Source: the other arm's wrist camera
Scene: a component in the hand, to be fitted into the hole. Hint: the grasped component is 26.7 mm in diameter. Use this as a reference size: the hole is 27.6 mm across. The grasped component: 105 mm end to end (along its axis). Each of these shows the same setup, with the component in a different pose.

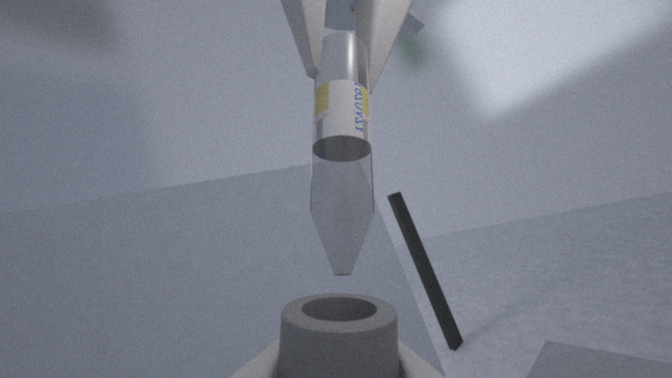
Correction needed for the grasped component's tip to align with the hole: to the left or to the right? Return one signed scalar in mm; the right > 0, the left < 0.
-1.1
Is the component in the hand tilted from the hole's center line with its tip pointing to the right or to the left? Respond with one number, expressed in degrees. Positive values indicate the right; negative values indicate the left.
1
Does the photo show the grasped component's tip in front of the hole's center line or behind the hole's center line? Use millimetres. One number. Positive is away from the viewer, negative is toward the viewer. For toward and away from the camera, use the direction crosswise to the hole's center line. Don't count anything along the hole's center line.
2.2
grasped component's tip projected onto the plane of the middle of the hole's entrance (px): x=342, y=305

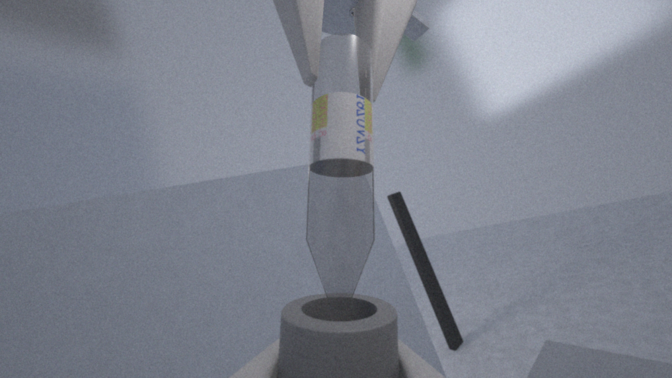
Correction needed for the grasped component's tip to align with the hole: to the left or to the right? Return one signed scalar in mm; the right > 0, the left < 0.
0.0
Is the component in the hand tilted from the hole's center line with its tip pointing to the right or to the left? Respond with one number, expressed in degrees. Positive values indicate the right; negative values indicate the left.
0
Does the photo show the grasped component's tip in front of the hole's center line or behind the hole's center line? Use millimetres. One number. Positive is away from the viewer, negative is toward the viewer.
0.0
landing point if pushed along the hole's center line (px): x=339, y=307

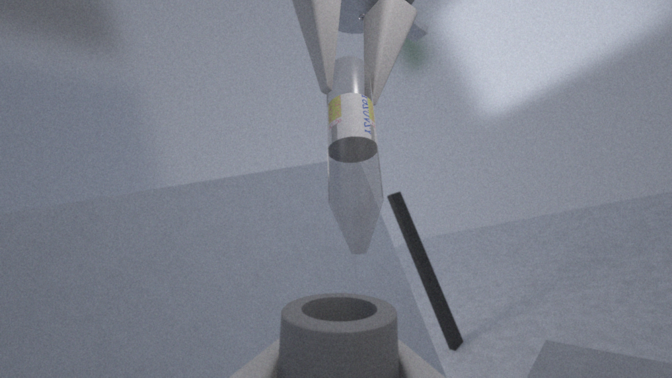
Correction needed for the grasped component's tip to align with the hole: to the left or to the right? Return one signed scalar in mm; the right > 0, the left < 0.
-7.8
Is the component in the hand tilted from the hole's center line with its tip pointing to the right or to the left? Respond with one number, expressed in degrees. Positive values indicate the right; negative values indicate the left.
3
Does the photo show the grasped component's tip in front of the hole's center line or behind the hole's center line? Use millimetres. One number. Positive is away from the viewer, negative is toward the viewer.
14.7
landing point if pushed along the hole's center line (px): x=359, y=296

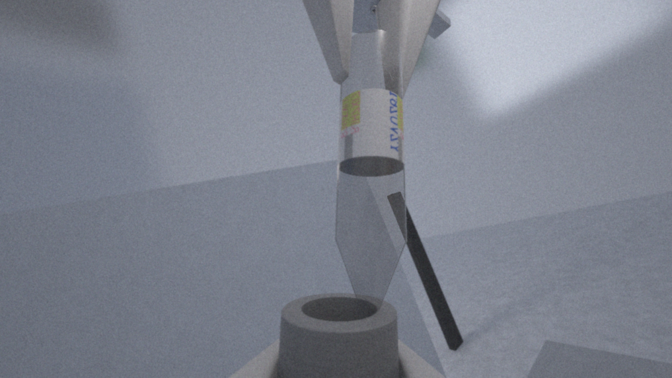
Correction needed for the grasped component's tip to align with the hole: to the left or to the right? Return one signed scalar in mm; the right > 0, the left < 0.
-10.9
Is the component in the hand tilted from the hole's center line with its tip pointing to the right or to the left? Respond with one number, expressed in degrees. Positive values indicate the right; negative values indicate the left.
-1
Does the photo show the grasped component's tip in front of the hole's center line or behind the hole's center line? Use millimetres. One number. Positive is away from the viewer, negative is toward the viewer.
-2.3
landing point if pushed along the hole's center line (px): x=369, y=310
